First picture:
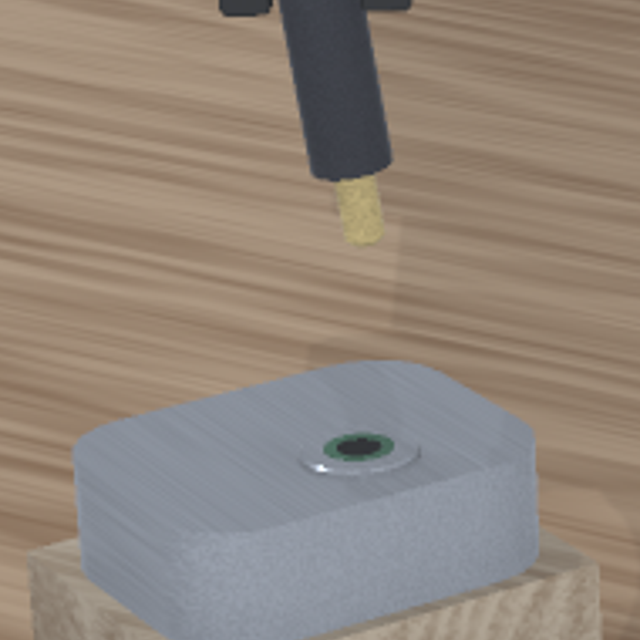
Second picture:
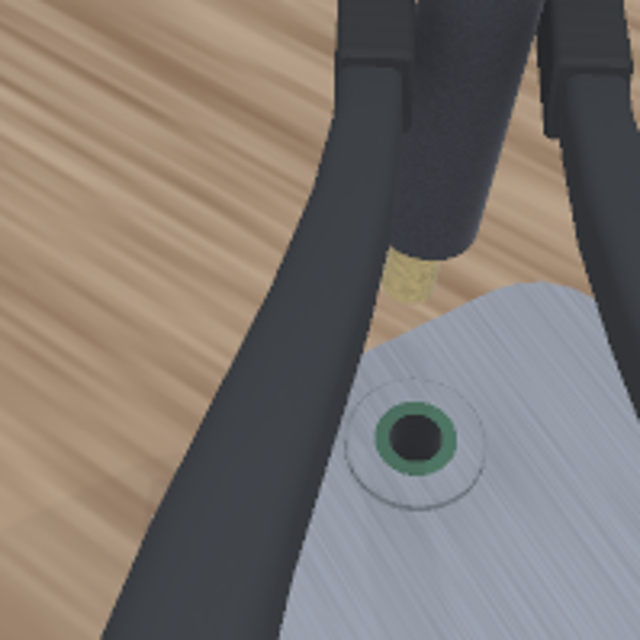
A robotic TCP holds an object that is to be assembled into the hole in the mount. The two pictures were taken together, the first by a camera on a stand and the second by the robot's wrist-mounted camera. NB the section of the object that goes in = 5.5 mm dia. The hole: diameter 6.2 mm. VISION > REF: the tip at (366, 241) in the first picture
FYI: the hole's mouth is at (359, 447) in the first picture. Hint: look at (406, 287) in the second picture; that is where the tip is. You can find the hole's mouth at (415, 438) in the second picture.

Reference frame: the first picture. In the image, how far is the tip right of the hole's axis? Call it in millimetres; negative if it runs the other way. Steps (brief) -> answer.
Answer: Tip at (366, 241), hole at (359, 447)
Gap along the axis ≈ 29.1 mm
Pushed straight in, it lands at (377, 443)
Its miss has a component of 18.2 px right
Scale that way ≈ 7.44 px/mm
Offset = 18.2 / 7.44 = 2.4 mm
=> 2.4
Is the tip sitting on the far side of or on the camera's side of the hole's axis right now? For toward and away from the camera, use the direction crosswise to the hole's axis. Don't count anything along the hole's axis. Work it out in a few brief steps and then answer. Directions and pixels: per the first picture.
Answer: The first picture: tip at (366, 241), hole at (359, 447)
The second picture: tip at (406, 287), hole at (415, 438)
Let g be the gap along the axis, d the offset away from the first picture's camera, and s the offset to the right in the first picture
s ≈ 2.4 mm
In the first picture it looks 27.2 mm out along the axis: 0.92 g + 0.39 d = 27.2
In the second picture it looks 14.6 mm out along the axis: 0.54 g - 0.83 d - 0.11 s = 14.6
Solving: g = 29.1 mm, d = 1.0 mm
=> Far side
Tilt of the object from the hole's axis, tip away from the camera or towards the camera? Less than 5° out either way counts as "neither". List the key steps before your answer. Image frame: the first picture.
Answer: If it were straight, the object would be seen about 70° from end-on
It's seen about 69° from end-on
Its tail end leans 70 - 69 = 1° towards the camera, so its tip points away from the camera
=> neither
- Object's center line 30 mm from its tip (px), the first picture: (326, 30)
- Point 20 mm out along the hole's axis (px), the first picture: (351, 309)
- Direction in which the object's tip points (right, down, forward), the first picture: [0.13, 0.92, 0.37]
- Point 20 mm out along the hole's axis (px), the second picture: (424, 332)
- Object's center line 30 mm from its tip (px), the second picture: (459, 80)
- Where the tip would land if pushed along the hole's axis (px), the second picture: (395, 446)
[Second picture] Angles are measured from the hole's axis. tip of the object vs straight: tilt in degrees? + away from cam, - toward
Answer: -2°
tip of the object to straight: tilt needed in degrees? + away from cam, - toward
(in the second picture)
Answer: +2°
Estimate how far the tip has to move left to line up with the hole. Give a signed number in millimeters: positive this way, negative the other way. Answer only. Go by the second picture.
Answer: -2.3
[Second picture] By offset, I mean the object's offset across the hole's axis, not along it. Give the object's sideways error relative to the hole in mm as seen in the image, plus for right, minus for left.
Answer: -2.3 mm
